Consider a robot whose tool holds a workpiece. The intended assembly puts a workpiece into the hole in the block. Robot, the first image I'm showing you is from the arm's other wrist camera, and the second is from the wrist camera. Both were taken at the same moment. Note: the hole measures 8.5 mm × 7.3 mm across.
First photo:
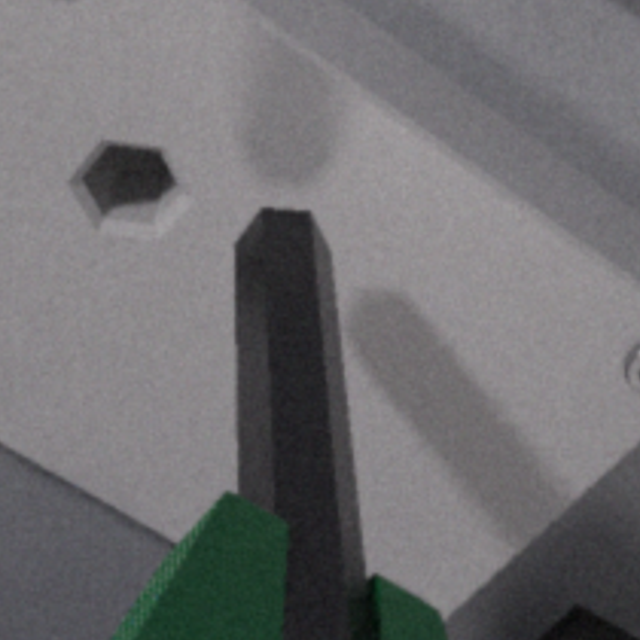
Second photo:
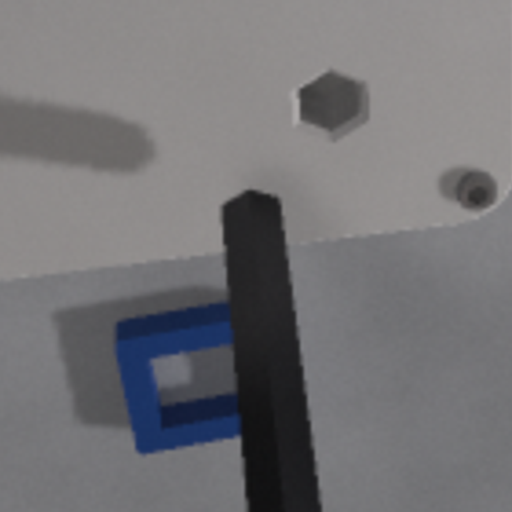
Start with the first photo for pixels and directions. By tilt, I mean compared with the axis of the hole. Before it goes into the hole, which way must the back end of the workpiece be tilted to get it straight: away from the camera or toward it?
The back end must be tilted 8° away from the camera.
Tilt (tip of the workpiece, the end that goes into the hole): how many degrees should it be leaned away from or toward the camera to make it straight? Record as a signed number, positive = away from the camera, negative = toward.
-8°
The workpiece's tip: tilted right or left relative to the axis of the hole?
Left
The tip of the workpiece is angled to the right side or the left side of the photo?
It is angled to the left side.
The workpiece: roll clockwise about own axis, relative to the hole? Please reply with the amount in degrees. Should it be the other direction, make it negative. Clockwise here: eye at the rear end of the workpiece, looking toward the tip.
-1
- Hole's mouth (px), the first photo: [130, 191]
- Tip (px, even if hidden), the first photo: [282, 245]
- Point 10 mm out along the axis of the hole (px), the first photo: [115, 256]
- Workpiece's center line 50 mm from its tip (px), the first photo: [304, 599]
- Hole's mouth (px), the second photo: [330, 105]
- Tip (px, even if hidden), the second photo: [251, 210]
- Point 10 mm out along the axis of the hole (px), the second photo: [341, 153]
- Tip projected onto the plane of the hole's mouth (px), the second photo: [247, 172]
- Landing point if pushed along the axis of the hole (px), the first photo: [288, 195]
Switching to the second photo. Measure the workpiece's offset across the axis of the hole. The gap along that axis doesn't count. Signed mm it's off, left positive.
11.1 mm
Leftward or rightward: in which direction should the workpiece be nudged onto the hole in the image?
Rightward
